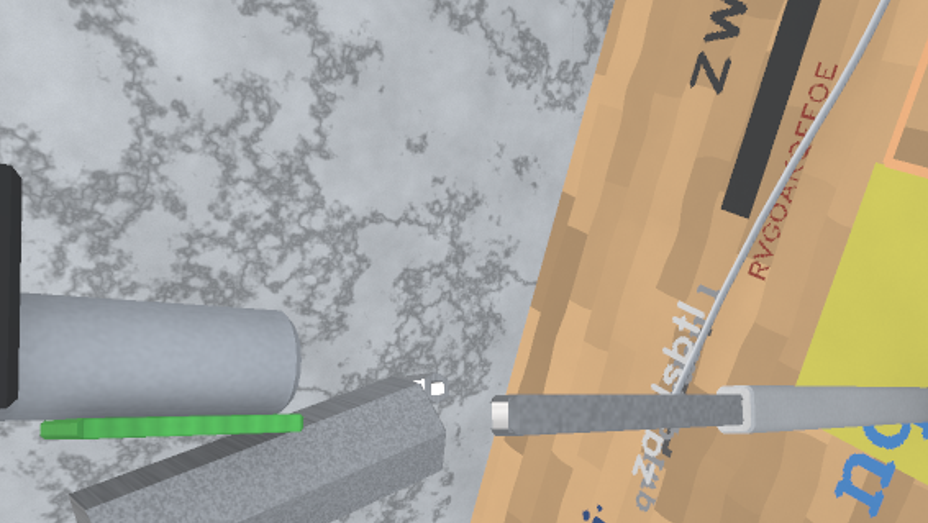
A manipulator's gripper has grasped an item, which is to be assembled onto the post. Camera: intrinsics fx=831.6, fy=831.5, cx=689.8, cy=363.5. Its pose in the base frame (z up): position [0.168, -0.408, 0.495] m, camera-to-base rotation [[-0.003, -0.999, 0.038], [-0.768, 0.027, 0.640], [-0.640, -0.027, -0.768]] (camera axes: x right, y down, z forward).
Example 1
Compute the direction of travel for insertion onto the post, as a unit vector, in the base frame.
[0.00, 0.00, -1.00]
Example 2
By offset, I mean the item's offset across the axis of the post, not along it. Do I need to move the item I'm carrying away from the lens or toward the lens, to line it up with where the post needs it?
I need to move it toward the lens.
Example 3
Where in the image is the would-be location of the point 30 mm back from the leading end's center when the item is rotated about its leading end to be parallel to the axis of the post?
[196, 428]
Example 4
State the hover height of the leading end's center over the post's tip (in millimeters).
10 mm
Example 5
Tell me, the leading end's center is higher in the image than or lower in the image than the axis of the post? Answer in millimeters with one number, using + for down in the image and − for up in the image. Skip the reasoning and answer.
1
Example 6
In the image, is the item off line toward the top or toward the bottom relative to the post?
Toward the bottom
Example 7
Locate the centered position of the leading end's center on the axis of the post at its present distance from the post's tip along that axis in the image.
[441, 417]
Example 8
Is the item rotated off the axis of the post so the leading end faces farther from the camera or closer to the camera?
Closer
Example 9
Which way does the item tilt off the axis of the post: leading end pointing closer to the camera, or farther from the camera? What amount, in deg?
Closer, 6 deg
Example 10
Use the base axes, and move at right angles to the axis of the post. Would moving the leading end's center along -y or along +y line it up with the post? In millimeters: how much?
-y, 6 mm
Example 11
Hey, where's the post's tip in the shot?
[500, 415]
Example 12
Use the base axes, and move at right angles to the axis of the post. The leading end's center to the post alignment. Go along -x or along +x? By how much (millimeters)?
+x, 1 mm
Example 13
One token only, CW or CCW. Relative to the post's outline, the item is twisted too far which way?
CW
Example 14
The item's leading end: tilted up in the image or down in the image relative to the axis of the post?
Up
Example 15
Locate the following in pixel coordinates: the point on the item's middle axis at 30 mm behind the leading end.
[203, 511]
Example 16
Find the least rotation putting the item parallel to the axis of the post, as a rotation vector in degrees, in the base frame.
[5, 20, 0]
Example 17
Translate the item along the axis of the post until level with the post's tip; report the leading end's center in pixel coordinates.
[477, 420]
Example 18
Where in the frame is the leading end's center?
[418, 422]
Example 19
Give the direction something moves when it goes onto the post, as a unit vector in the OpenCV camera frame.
[0.64, 0.03, 0.77]
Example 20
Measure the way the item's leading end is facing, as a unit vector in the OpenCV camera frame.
[0.67, -0.32, 0.67]
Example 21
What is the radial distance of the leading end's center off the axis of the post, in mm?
6 mm
